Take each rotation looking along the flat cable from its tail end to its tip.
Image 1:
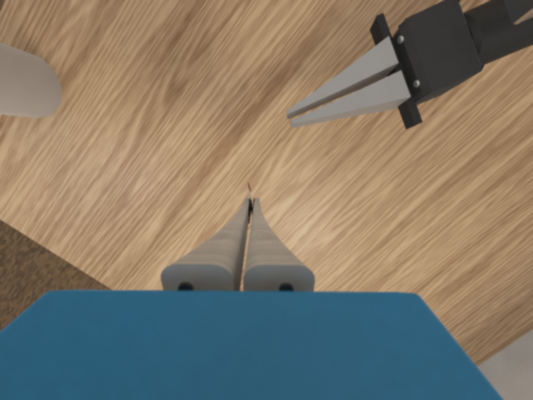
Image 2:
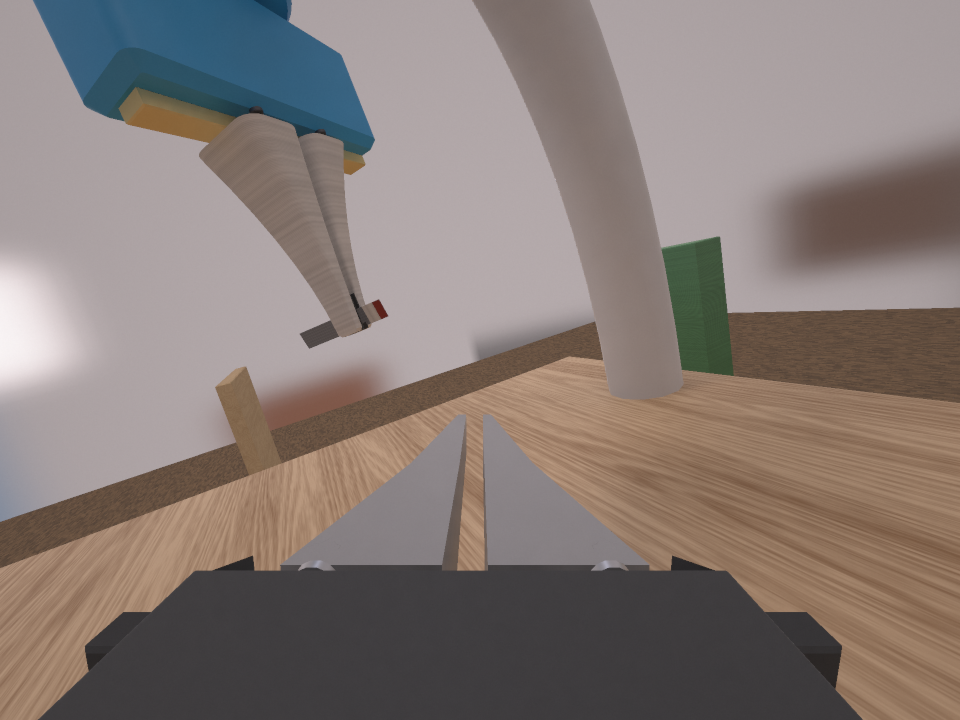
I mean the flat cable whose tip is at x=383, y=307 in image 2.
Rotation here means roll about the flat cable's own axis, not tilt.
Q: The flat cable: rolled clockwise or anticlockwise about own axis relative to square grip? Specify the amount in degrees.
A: Clockwise, 13°
